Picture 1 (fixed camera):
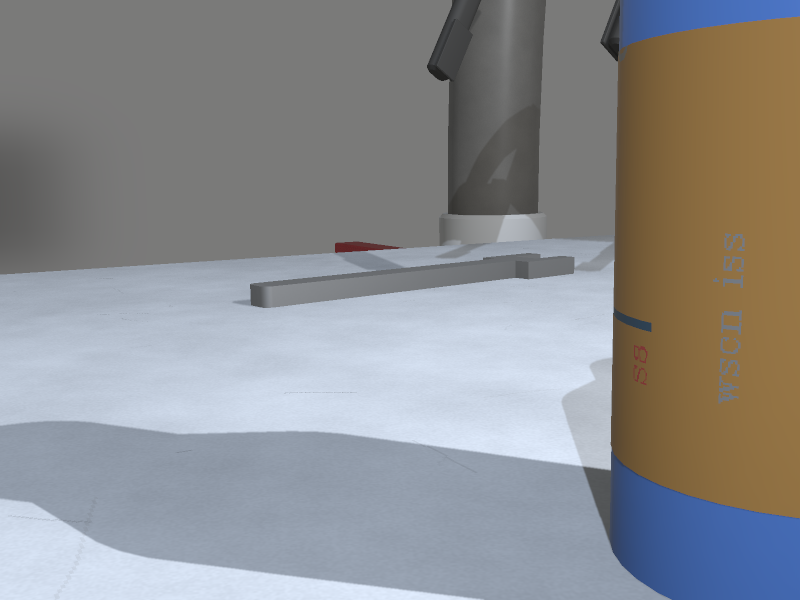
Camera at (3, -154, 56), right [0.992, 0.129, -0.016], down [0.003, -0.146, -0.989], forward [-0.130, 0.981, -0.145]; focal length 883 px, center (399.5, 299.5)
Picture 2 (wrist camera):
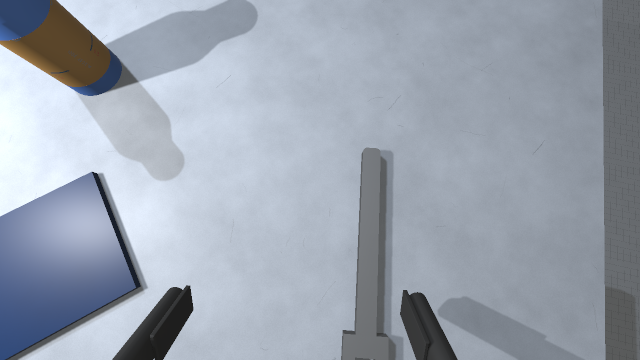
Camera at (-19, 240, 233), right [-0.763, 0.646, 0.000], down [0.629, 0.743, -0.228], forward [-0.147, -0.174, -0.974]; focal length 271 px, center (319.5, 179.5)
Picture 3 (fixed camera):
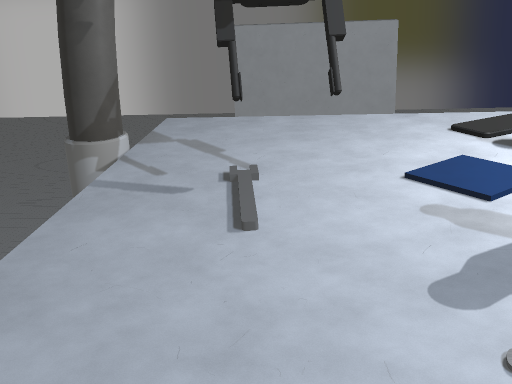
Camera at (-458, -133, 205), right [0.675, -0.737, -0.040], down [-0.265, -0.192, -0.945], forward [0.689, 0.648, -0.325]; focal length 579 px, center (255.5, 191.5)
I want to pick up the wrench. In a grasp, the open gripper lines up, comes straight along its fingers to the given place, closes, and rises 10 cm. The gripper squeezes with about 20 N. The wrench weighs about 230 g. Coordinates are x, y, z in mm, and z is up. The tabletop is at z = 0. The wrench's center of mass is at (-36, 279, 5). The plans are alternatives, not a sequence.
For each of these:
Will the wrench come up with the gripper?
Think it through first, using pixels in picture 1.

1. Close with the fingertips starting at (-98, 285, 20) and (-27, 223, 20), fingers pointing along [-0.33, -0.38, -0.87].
Open fingertips: (315, 243) and (444, 254)
Their height above the table: 20 mm
Way in: clear.
Between the pads: nothing. They close 9 mm short of it.
Answer: No.

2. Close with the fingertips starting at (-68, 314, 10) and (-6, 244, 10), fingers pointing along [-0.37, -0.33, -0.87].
Open fingertips: (381, 258) and (495, 273)
Their height above the table: 10 mm
Way in: clear.
The fingers overlap it by 3 mm from their tips.
Width at the pads: 14 mm
Once gripped, the pads press on it about 5° from head-on.
Weight: about 230 g
Center of mass: (435, 275)
The pads can hold that.
Answer: Yes.

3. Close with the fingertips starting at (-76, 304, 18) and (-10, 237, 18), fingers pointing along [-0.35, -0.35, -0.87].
Open fingertips: (363, 245) and (486, 257)
Their height above the table: 18 mm
Way in: clear.
Between the pads: nothing. They close 6 mm short of it.
Answer: No.

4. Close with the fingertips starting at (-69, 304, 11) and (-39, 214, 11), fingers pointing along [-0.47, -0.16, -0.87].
Open fingertips: (377, 258) and (414, 279)
Their height above the table: 11 mm
Way in: clear.
The fingers overlap it by 2 mm from their tips.
They meet a corner or a slope.
That's too steep for friction to hold.
Answer: No.

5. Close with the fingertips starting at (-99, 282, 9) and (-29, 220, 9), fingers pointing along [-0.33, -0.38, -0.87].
Open fingertips: (311, 265) and (440, 281)
Their height above the table: 9 mm
Way in: clear.
The fingers overlap it by 4 mm from their tips.
Width at the pads: 15 mm
Once gripped, the pads press on it about 5° from head-on.
Weight: about 230 g
Center of mass: (435, 275)
The pads can hold that.
Answer: Yes.

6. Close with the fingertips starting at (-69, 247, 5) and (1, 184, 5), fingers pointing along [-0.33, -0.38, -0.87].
Open fingertips: (358, 282) and (510, 303)
Their height above the table: 5 mm
Way in: a finger hits the wrench at (372, 273).
Answer: No.
